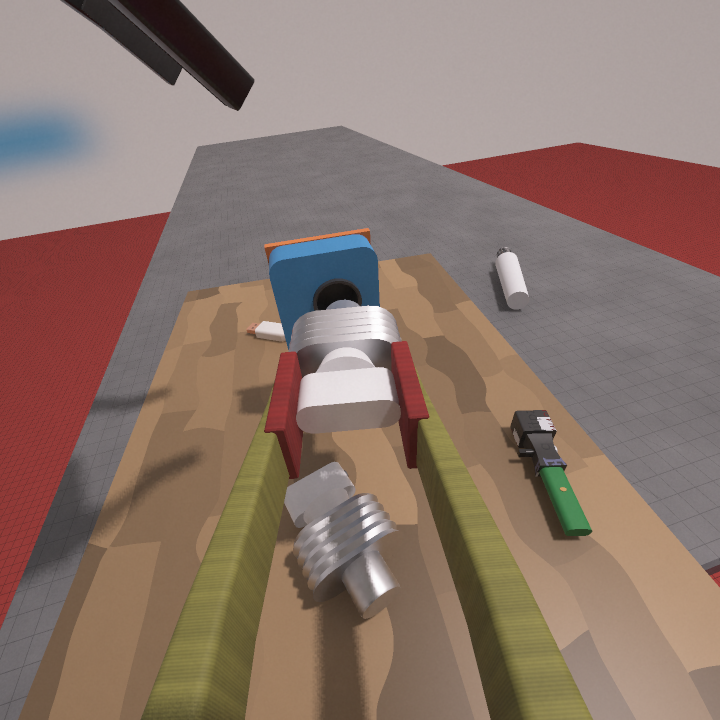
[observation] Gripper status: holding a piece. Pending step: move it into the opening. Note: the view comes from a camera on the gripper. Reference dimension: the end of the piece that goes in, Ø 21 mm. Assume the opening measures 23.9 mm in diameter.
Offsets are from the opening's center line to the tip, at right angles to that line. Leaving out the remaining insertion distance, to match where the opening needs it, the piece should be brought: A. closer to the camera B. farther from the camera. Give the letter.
B
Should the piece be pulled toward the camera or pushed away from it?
pushed
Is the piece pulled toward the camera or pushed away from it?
pulled
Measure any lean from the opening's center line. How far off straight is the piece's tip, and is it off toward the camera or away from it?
4.4°, away from the camera
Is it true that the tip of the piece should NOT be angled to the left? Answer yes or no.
no
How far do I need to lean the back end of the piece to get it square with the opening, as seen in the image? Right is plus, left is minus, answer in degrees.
7.6°
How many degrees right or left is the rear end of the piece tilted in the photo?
7.6° left.
